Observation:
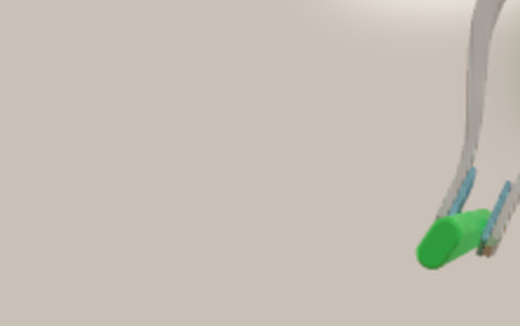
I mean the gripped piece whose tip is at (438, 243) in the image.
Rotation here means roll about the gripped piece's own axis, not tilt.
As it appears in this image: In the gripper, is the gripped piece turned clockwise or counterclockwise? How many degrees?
12° clockwise
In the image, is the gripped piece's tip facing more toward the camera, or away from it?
toward
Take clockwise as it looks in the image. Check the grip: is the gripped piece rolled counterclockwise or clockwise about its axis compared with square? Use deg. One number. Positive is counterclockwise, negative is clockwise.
-12
